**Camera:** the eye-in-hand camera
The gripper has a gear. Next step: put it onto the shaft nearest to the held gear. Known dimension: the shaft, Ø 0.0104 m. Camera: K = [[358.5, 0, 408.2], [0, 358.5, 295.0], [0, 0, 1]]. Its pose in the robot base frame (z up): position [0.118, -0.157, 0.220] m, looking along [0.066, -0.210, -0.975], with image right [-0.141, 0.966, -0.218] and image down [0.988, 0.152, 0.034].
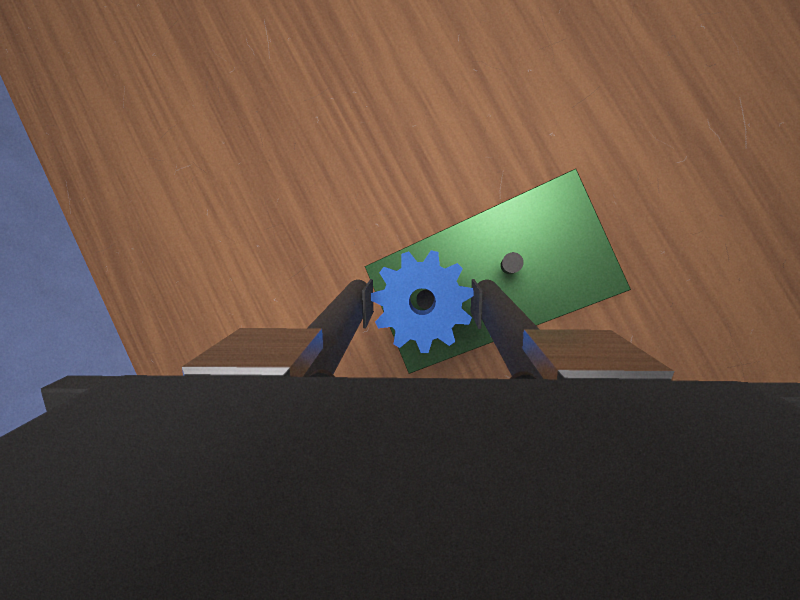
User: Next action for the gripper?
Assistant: Tilt the gear's rear end 10.4 degrees left, pivoting on its leading end. Shift the gear 0.8 mm down in the image. Then guide it straight on.

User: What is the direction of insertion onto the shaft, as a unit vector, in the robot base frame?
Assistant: [0.00, 0.00, -1.00]

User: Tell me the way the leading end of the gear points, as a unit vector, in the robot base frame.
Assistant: [0.01, -0.18, -0.98]

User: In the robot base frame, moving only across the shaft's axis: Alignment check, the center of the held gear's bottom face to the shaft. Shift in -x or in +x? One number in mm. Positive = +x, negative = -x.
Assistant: +0.8

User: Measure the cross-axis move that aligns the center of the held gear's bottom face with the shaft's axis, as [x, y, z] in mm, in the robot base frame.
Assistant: [0.8, 0.2, 0.0]
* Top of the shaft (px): (425, 299)
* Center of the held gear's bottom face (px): (422, 298)
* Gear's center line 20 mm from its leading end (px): (422, 301)
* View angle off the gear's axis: 3.3 degrees
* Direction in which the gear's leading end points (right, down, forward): [0.04, -0.05, 1.00]

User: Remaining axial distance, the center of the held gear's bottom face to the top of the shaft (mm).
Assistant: Can't tell exactly when looking along the axis: probably 0 to 20 mm. A side view would settle it.
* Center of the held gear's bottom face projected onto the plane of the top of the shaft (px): (425, 297)
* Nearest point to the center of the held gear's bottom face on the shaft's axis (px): (422, 300)
